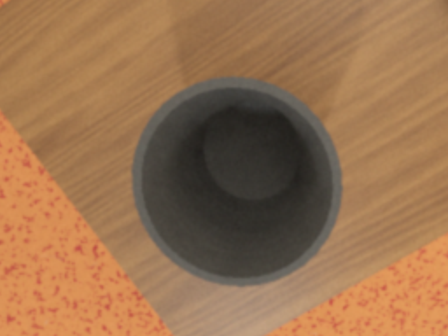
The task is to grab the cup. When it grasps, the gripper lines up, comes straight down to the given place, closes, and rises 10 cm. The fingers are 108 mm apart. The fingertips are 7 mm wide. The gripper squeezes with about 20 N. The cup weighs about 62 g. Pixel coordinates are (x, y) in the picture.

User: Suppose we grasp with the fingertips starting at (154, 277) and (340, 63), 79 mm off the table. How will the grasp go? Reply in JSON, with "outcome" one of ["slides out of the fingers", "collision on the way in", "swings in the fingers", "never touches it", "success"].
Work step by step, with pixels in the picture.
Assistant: Way in: clear.
The fingers overlap it by 7 mm from their tips.
Width at the pads: 76 mm
Once gripped, the pads press on it head-on.
Weight: about 62 g
Center of mass: (246, 165), 6 mm horizontally from the middle of where it's gripped
The pads can hold that.
Answer: {"outcome": "success"}
